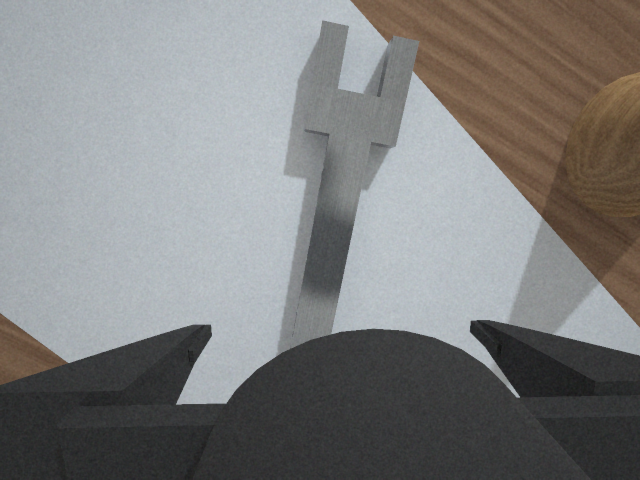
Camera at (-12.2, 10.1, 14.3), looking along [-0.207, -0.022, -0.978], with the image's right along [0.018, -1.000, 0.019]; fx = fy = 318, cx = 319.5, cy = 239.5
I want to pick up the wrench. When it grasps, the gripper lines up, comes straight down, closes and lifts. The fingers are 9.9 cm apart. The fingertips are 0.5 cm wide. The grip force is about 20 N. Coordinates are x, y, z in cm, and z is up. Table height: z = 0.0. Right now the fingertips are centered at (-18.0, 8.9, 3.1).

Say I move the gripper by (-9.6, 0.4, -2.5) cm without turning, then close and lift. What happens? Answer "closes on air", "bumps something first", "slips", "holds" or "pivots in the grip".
closes on air

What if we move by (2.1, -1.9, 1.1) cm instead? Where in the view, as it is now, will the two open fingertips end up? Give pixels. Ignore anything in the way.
(254, 288) and (544, 284)

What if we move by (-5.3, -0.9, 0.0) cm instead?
(240, 447) and (476, 441)

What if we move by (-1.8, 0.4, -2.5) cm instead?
(221, 339) and (431, 336)

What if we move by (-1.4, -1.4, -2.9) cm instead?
(261, 326) and (465, 323)

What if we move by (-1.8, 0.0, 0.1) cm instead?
(213, 374) and (466, 369)

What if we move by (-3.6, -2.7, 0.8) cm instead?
(280, 427) and (537, 422)
